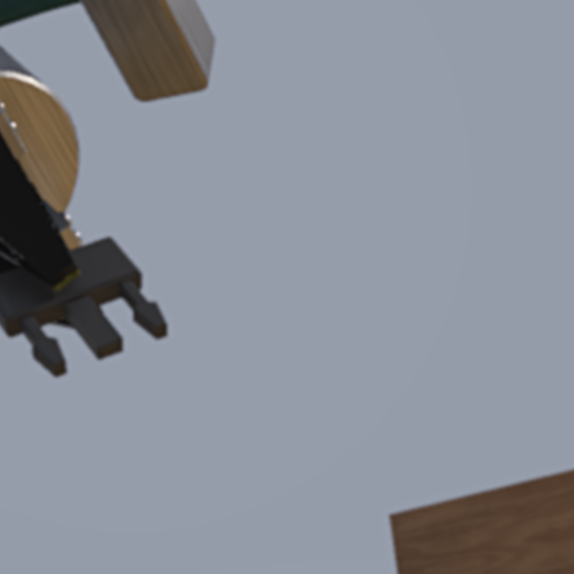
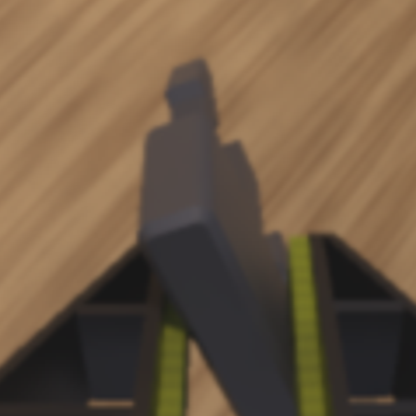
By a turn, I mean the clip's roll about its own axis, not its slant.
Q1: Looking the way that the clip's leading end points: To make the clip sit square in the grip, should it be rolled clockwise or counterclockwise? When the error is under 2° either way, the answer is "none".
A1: Clockwise
